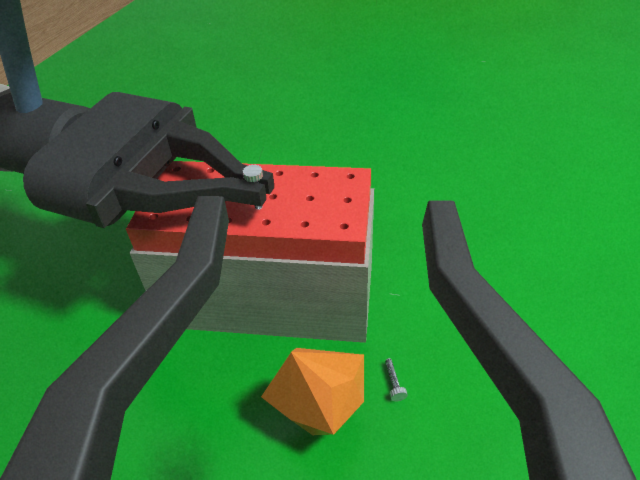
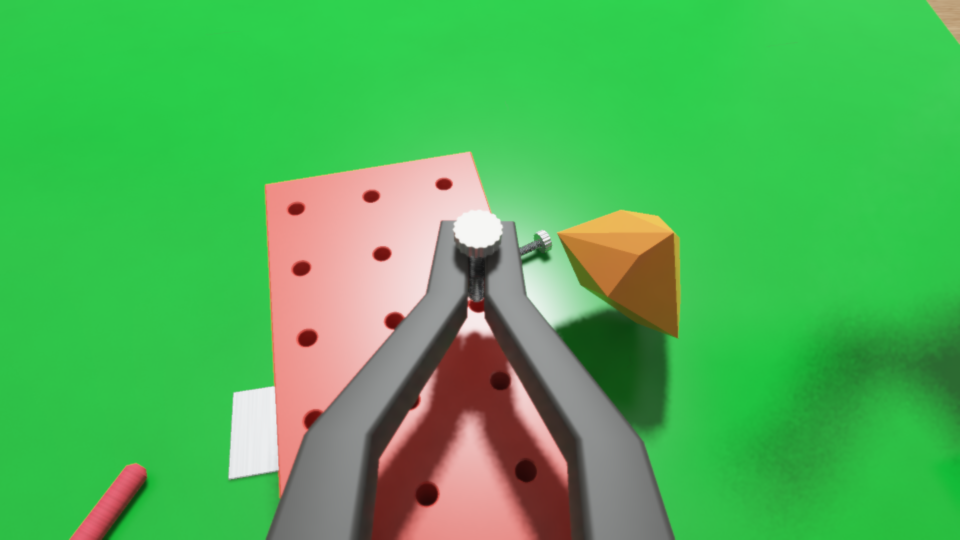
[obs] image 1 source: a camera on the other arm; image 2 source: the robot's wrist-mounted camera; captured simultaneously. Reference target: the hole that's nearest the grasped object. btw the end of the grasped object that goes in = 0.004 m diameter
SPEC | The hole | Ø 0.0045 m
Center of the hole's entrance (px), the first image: (265, 222)
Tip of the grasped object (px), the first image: (258, 207)
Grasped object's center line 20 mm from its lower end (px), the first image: (253, 177)
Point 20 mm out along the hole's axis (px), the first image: (261, 193)
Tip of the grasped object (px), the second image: (476, 295)
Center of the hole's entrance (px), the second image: (478, 304)
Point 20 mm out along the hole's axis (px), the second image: (479, 254)
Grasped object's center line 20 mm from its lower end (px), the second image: (477, 241)
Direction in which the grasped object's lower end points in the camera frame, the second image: [-0.01, 0.58, 0.81]
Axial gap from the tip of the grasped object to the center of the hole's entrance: 9.0 mm
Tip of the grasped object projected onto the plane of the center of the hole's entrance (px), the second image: (475, 315)
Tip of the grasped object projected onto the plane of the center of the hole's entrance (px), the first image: (260, 219)
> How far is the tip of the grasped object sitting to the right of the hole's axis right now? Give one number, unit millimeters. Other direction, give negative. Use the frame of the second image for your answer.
-0.5
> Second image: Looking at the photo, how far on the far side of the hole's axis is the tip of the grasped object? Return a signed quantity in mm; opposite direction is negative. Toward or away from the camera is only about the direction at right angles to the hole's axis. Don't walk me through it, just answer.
-3.3
